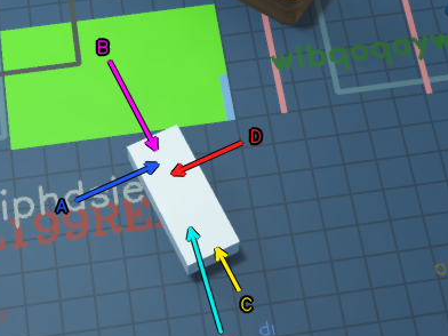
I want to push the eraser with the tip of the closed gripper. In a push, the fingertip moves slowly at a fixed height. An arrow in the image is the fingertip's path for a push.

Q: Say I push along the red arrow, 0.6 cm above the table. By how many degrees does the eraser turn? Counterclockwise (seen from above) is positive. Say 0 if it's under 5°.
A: 31

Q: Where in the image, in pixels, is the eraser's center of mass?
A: [182, 199]

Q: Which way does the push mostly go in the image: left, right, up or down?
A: left
